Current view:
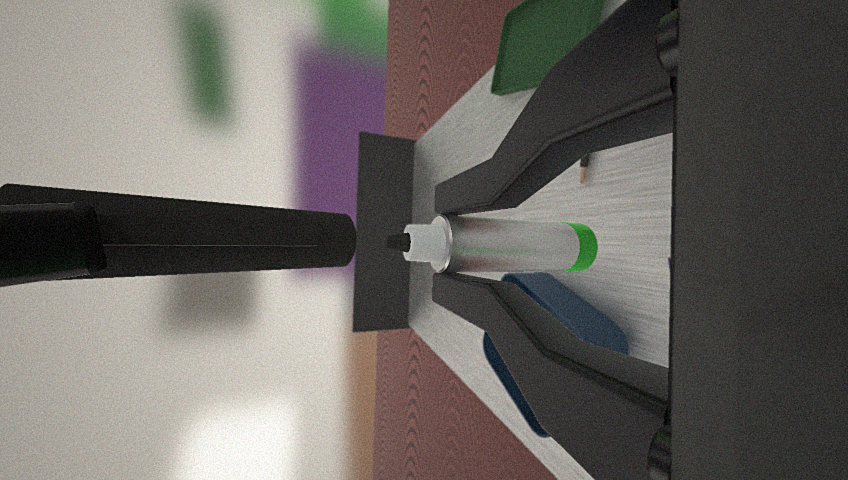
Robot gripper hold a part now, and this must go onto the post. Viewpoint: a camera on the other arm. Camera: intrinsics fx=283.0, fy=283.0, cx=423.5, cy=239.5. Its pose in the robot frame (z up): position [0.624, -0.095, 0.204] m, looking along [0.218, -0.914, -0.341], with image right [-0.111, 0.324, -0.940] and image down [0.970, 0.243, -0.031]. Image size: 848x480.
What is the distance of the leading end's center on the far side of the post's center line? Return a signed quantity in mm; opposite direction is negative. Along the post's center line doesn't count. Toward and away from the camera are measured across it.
+1.5
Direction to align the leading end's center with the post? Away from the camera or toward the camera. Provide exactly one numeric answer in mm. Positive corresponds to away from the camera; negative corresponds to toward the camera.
-1.5
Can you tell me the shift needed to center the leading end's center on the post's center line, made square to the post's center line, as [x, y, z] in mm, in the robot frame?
[-0.2, 1.5, 0.0]
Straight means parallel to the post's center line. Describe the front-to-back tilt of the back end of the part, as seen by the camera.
Leaning toward the camera
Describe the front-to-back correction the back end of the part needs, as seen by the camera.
Leaning away from the camera
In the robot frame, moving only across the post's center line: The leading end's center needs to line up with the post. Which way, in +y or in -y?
+y
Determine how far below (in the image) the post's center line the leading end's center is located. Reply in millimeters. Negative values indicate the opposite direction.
-0.2
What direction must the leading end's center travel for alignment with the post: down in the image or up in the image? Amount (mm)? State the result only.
down, 0.2 mm
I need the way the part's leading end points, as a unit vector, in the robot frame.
[0.09, -0.38, -0.92]
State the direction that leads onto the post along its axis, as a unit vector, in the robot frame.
[0.00, -0.01, -1.00]
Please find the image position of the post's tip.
(386, 242)
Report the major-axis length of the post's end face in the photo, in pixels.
12 px
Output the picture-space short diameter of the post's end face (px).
3 px
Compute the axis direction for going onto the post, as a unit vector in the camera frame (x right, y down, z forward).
[0.94, 0.03, 0.35]
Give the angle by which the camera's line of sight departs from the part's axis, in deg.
63°
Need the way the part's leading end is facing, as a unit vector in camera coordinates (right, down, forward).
[0.73, 0.02, 0.68]
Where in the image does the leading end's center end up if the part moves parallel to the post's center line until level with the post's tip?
(385, 241)
